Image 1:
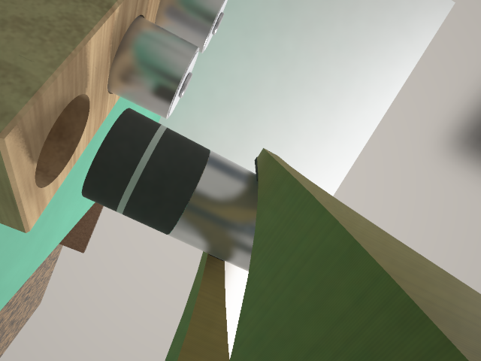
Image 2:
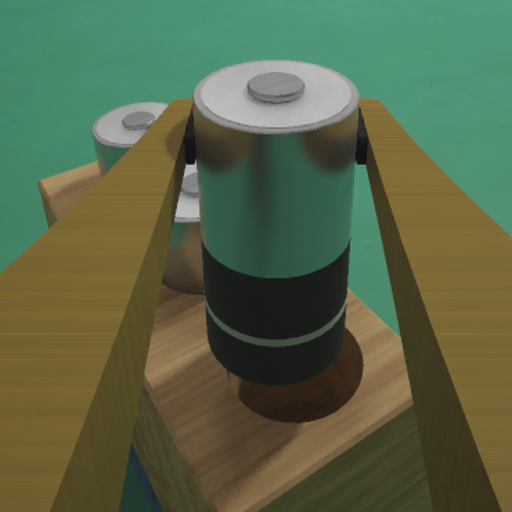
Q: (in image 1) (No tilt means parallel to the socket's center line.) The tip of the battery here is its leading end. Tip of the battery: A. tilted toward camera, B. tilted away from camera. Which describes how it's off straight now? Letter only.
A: A
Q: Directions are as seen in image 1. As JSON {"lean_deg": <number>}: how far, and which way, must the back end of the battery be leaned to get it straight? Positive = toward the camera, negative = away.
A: {"lean_deg": 2}
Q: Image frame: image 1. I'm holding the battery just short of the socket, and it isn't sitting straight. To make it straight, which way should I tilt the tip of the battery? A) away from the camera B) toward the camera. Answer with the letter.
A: A
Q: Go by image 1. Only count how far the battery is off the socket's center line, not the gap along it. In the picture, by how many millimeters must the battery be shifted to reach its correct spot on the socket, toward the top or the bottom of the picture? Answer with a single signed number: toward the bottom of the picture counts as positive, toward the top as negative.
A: +2.0 mm
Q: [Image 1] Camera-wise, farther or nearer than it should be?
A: Nearer
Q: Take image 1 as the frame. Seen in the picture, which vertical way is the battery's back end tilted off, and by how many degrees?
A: Down, 2°
